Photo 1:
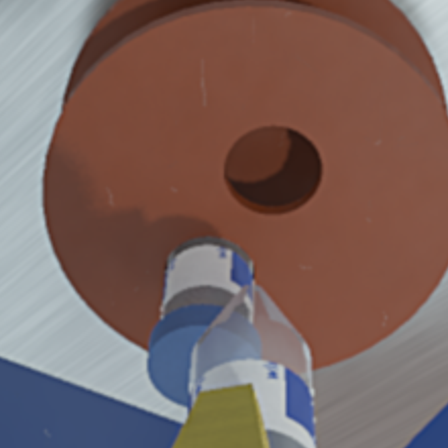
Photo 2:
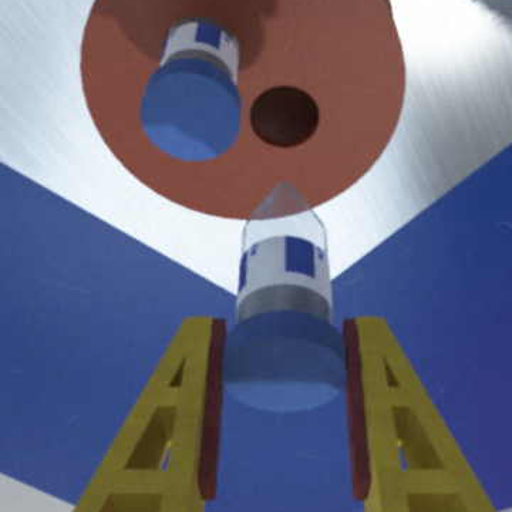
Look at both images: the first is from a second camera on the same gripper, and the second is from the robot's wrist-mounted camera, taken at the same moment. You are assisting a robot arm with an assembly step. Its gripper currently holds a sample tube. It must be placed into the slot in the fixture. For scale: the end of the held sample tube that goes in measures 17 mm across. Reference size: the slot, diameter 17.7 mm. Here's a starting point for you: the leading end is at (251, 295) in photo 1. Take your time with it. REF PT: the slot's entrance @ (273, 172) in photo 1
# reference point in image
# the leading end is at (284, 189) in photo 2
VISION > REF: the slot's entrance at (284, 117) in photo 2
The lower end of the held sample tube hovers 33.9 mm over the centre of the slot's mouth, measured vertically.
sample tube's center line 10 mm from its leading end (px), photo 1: (251, 338)
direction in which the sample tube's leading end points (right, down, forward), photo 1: [0.00, -0.75, 0.66]
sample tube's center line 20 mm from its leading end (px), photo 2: (284, 254)
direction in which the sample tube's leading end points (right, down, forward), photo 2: [0.00, -0.75, 0.66]
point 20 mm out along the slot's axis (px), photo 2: (284, 165)

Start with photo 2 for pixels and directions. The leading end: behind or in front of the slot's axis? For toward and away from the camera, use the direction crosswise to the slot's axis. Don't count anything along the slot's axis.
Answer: in front

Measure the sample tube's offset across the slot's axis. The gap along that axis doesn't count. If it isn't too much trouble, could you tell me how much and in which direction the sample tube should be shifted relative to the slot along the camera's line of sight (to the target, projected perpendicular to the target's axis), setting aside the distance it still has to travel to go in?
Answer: 3.8 mm away from the camera
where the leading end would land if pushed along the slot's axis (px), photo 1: (252, 176)
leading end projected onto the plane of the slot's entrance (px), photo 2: (284, 104)

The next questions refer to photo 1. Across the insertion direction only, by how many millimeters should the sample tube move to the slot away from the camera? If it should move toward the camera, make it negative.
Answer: -0.8 mm

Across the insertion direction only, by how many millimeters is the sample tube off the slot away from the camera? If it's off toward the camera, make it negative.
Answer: +0.8 mm
